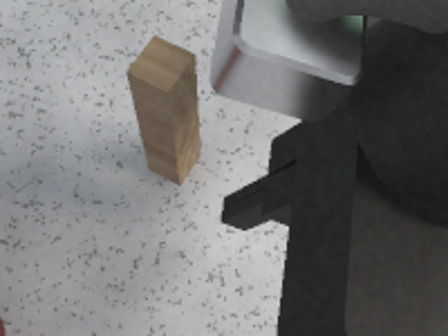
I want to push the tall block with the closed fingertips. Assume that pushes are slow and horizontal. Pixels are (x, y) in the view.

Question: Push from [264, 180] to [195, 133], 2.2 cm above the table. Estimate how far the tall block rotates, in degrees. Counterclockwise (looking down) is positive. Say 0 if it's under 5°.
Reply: 25

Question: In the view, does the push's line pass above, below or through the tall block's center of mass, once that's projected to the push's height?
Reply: Above it

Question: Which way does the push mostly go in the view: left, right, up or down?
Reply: left
